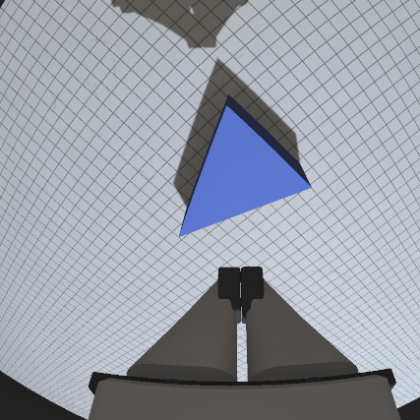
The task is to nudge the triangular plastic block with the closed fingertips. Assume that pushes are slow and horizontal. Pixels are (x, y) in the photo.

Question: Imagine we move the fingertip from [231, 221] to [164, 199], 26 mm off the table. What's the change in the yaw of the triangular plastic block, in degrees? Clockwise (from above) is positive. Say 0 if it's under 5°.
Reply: 24
